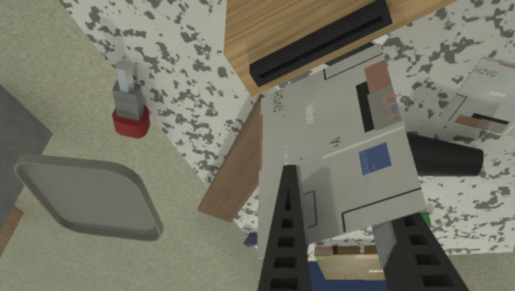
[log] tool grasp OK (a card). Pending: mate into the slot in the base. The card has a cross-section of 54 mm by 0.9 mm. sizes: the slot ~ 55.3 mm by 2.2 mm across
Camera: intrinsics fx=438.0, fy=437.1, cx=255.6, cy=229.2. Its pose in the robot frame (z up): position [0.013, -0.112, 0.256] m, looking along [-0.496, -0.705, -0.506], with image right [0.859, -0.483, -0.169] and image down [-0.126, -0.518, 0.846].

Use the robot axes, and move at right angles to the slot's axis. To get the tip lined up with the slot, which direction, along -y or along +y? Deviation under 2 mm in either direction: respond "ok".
+y

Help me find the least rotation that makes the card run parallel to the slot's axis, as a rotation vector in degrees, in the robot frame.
[2, 1, 0]

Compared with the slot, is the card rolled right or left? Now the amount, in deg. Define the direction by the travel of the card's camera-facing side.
left, 0.9°

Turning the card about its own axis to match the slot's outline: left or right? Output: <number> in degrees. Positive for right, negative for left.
0.9

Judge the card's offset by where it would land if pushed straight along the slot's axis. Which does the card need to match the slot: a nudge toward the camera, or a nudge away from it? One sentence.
It needs a nudge toward the camera.

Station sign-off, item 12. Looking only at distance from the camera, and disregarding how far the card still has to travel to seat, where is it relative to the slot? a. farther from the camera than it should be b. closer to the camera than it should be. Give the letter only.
a

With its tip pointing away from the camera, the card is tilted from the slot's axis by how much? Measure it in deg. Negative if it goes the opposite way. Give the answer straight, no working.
1.3

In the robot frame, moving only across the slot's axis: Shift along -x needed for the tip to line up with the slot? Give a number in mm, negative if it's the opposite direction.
-3

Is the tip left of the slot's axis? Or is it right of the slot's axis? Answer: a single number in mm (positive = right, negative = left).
-2

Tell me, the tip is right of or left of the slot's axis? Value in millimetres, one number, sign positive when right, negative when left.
-2

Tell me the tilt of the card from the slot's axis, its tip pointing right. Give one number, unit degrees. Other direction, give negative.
1.4

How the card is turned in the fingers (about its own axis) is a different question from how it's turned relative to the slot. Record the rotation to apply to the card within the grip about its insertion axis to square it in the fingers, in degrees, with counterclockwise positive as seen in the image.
-30.5°

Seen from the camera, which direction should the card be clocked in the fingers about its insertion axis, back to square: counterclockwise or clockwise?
clockwise

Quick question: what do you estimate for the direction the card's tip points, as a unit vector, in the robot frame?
[-0.18, -0.03, -0.98]
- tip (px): (317, 72)
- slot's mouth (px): (317, 49)
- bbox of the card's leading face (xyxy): [263, 43, 377, 98]
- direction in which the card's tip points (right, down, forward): [0.02, -0.79, 0.61]
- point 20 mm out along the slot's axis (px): (322, 78)
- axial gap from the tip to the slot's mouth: 9 mm
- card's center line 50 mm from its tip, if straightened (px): (330, 156)
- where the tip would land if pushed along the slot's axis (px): (315, 61)
